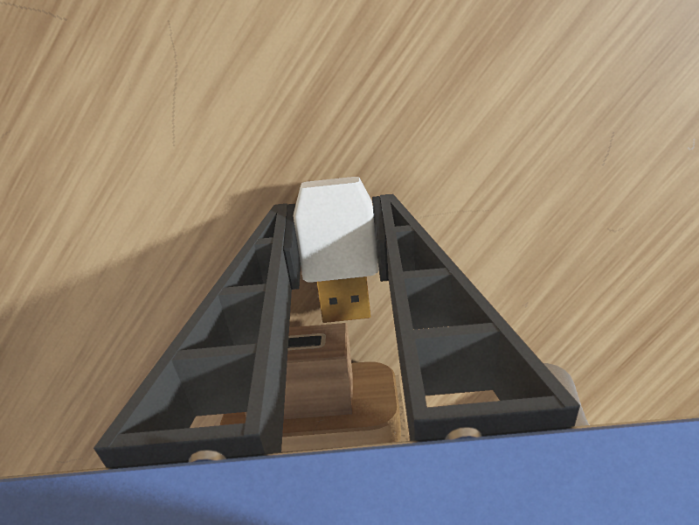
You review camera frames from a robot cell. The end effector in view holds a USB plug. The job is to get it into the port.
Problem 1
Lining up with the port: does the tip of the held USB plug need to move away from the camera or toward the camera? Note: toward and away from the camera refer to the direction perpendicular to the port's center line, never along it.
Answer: toward

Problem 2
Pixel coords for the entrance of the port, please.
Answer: (295, 342)

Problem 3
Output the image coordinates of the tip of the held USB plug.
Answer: (346, 316)

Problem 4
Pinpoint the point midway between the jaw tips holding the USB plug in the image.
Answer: (336, 219)

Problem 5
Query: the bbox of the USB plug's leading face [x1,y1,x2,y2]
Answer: [322, 310, 371, 323]

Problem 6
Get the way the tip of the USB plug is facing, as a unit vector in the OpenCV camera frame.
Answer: [0.10, 0.93, 0.35]

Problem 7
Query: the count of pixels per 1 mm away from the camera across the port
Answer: 2.0

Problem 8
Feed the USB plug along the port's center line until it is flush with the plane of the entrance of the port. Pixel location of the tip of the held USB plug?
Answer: (347, 326)

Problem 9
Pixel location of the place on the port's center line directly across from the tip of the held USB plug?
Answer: (293, 333)

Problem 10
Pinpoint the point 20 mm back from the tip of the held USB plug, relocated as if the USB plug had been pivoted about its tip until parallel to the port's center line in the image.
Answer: (339, 240)
